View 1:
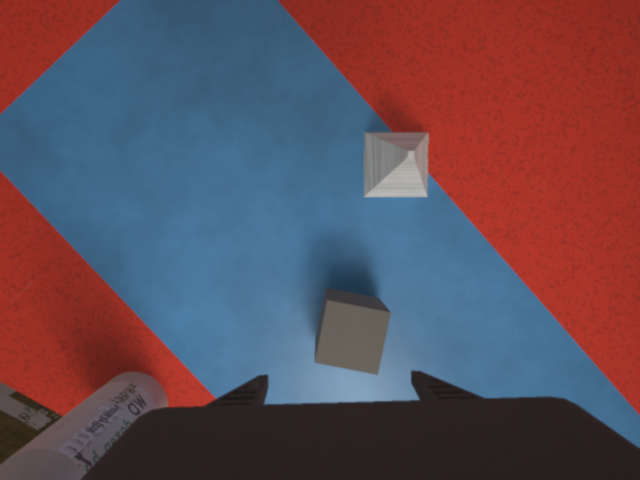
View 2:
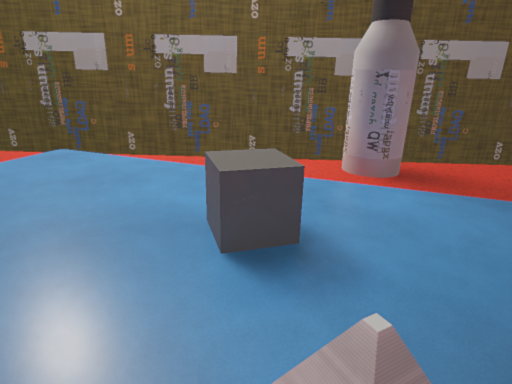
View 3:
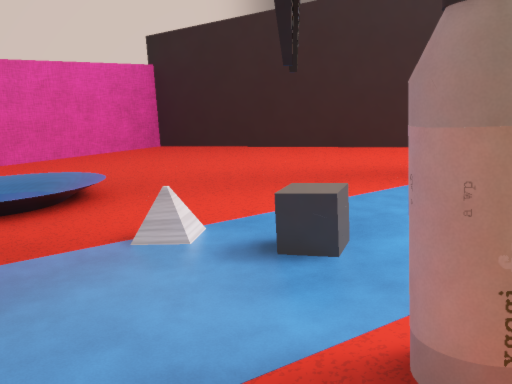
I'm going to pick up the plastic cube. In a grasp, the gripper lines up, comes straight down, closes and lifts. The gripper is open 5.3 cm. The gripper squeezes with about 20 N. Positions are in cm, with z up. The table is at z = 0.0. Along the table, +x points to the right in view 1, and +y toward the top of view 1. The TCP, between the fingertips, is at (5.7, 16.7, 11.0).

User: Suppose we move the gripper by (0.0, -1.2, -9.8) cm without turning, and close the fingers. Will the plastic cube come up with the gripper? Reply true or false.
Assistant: false

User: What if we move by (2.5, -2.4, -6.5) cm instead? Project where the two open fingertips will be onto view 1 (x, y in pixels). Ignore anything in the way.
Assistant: (329, 368) and (423, 365)

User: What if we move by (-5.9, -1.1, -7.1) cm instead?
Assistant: (184, 342) and (275, 339)

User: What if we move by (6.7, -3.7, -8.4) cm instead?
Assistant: (396, 376) and (481, 373)
